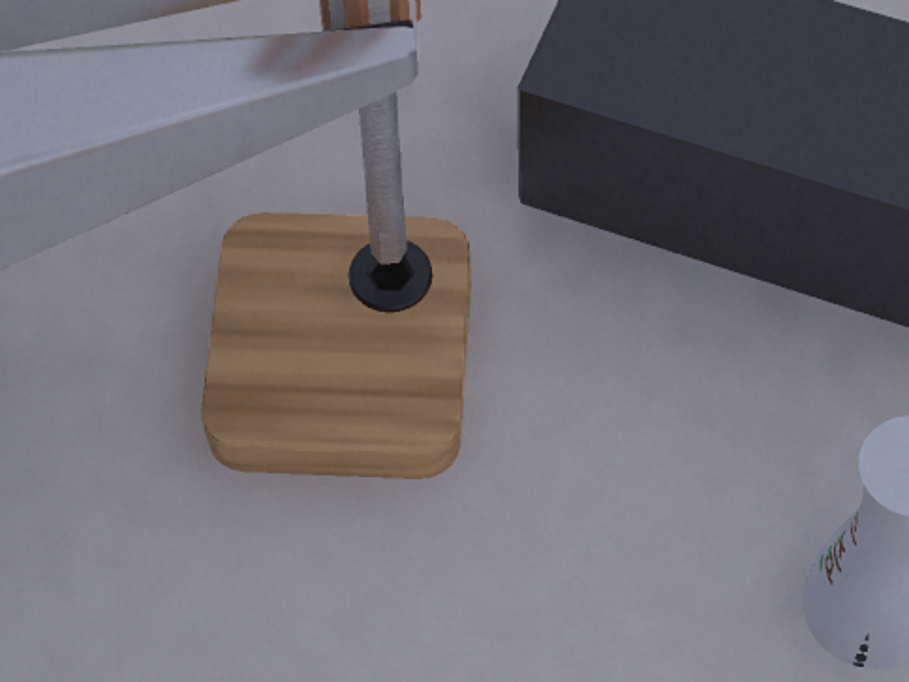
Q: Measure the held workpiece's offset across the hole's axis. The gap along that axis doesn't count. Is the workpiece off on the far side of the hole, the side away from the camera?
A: No
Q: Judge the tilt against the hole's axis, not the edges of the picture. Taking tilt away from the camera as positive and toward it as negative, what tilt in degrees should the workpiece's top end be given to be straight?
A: -9°
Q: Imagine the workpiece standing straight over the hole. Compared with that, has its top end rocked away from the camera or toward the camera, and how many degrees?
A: Away from the camera, 9 degrees.
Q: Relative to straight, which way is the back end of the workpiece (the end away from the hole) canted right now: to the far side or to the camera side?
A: Far side
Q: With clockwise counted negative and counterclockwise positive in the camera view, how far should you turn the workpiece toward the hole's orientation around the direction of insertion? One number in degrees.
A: -11°
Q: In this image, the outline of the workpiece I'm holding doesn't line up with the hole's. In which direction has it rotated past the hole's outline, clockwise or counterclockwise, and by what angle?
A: Counterclockwise, 11°.
